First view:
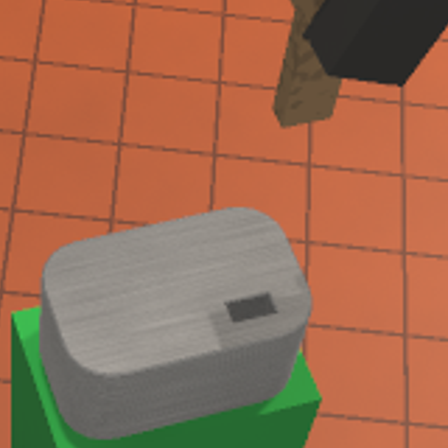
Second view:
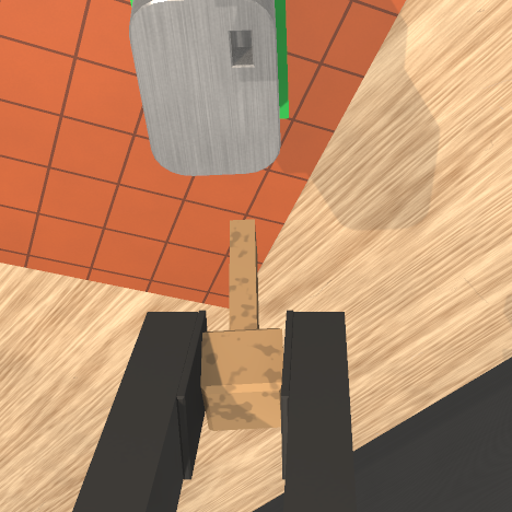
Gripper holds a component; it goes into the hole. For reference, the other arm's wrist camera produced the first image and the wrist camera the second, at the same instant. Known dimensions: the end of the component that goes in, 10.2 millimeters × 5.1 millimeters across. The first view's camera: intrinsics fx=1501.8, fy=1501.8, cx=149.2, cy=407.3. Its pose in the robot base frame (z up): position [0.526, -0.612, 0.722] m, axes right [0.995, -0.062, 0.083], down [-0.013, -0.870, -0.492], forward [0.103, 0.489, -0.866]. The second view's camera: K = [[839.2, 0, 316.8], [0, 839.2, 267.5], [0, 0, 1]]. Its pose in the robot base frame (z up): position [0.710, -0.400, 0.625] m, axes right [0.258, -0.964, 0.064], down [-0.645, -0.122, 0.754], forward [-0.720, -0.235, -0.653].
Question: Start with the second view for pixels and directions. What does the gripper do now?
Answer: It's lined up and straight, so guide it straight in.
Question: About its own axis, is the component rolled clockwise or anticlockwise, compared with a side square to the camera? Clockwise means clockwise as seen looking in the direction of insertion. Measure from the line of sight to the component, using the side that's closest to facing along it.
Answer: anticlockwise
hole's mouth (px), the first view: (251, 307)
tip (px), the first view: (301, 113)
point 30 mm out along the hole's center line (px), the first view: (271, 229)
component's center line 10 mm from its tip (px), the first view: (311, 77)
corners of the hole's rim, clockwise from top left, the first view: (225, 302), (268, 292), (276, 311), (233, 322)
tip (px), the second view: (243, 236)
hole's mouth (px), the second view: (241, 49)
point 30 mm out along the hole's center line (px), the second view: (242, 122)
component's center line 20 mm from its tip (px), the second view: (244, 312)
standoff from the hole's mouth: 67 mm
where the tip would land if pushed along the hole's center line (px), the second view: (242, 49)
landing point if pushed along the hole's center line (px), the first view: (251, 307)
